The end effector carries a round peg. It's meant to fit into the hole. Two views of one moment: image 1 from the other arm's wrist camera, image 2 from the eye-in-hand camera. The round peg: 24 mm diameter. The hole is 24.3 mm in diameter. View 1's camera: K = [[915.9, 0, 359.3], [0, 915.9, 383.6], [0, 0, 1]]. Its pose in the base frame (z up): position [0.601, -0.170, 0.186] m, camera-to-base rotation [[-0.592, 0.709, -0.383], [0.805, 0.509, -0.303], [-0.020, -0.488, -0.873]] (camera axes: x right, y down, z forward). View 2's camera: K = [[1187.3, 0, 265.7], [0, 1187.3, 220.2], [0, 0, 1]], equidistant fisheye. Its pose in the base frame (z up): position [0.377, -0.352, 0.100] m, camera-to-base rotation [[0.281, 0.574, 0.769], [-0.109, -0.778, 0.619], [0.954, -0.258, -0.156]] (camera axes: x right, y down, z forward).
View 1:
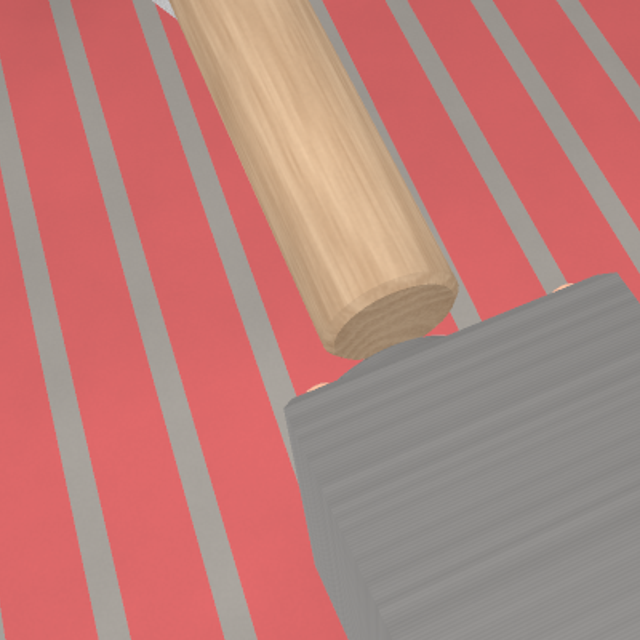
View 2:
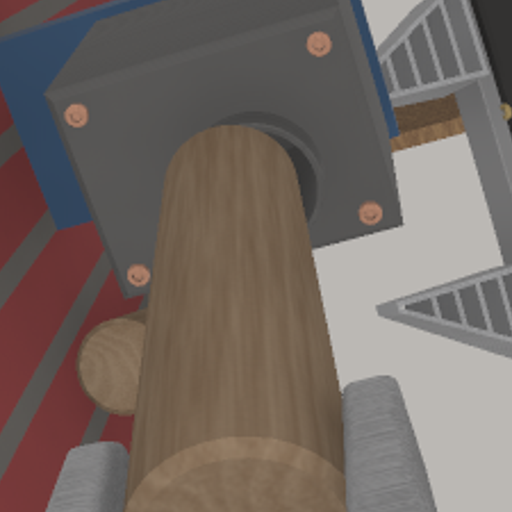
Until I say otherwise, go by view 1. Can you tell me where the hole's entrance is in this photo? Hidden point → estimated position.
(391, 390)
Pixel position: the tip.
(394, 323)
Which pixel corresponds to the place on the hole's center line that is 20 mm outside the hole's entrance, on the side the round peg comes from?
(338, 292)
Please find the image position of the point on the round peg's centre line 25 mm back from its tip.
(336, 203)
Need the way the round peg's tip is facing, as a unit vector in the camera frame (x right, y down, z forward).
[0.39, 0.84, -0.37]
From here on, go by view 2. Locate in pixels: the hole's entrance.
(253, 190)
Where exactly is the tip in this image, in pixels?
(230, 187)
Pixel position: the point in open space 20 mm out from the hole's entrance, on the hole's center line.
(247, 234)
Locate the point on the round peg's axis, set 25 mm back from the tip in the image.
(232, 237)
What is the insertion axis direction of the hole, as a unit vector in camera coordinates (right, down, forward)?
[0.04, -0.40, 0.92]
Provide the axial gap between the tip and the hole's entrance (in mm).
12 mm
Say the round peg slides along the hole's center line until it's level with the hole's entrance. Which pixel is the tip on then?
(235, 163)
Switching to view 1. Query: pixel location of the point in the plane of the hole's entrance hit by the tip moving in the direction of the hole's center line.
(427, 380)
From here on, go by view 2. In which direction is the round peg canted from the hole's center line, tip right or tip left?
Left
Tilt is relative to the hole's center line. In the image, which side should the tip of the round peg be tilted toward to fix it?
Right
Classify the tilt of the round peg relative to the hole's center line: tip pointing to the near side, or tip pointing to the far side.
Far side
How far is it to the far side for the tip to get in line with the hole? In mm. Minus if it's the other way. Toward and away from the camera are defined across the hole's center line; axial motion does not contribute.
5
